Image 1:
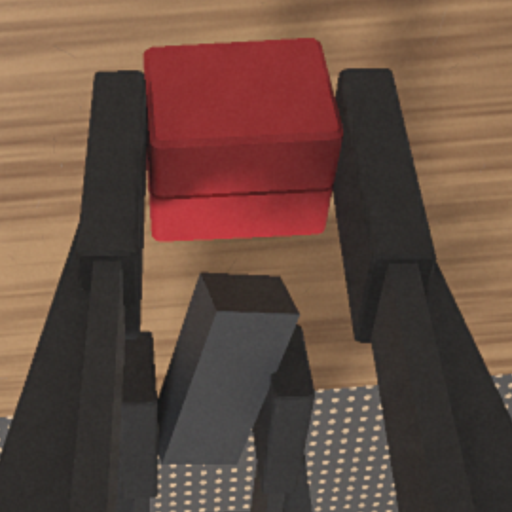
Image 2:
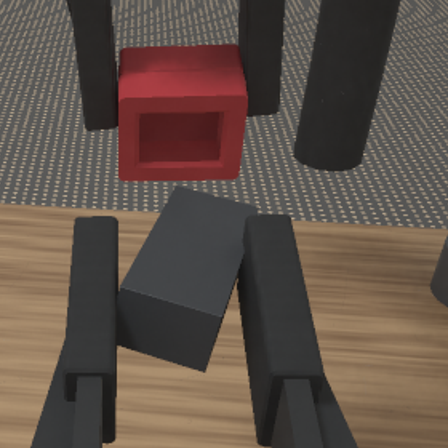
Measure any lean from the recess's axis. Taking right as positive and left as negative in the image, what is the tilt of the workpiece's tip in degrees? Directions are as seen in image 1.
12°

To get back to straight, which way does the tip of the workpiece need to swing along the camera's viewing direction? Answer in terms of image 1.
Toward the camera

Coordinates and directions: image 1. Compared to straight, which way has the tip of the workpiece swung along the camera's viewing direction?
Away from the camera

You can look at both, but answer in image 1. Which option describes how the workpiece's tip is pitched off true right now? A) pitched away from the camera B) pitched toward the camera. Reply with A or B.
A

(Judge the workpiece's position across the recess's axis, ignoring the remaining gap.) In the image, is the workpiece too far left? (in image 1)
No

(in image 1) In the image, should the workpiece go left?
Yes

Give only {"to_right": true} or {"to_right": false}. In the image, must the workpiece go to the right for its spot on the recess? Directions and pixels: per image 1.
{"to_right": false}
